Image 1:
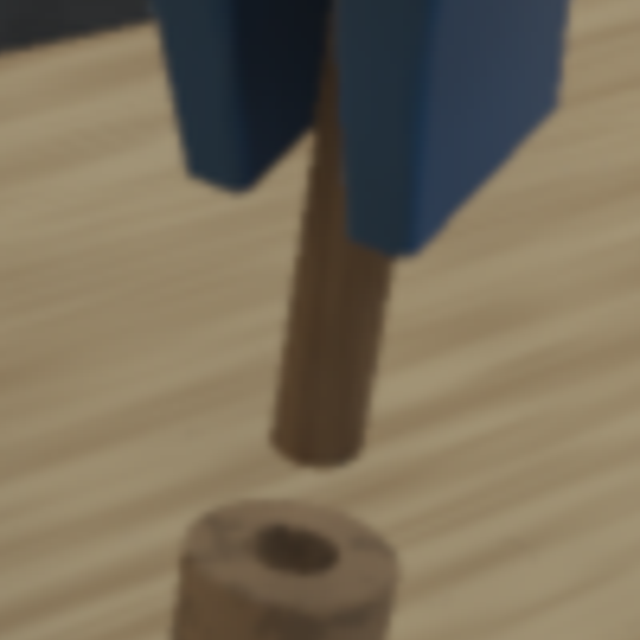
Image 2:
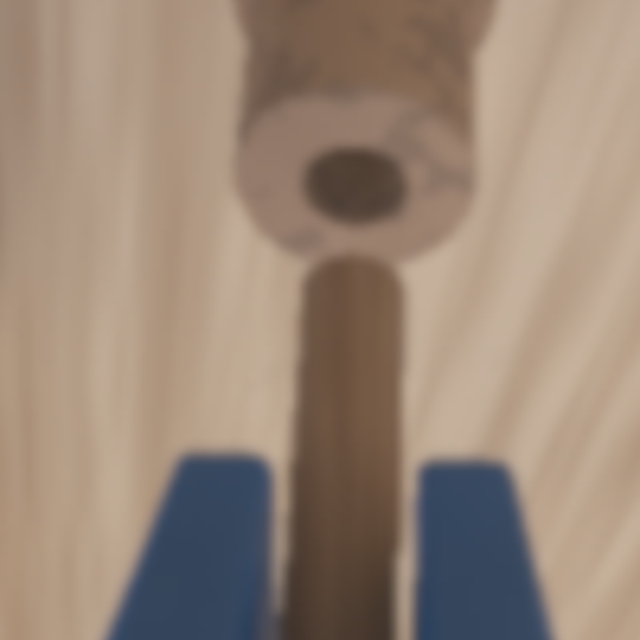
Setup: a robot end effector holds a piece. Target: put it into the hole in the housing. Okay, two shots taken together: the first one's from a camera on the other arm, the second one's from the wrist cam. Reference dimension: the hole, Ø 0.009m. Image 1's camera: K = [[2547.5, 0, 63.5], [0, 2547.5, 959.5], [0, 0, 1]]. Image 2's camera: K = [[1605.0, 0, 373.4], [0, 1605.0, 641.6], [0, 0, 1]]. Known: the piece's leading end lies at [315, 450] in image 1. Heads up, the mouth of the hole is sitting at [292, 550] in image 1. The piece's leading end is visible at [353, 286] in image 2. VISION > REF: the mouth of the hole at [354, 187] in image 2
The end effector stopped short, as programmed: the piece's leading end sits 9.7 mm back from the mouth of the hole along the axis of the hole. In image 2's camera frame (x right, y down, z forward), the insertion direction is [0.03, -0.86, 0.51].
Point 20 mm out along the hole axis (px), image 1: [325, 351]
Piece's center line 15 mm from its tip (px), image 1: [339, 295]
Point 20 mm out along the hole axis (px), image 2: [345, 372]
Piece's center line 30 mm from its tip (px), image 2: [341, 596]
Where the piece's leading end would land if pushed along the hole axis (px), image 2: [357, 200]
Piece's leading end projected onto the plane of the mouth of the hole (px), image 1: [299, 543]

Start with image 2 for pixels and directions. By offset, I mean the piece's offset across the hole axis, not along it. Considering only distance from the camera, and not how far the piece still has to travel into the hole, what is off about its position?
It is too far from the camera

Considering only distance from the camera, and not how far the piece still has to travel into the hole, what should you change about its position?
Move it closer to the camera

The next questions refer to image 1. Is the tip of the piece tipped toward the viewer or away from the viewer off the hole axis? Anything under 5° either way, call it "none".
none
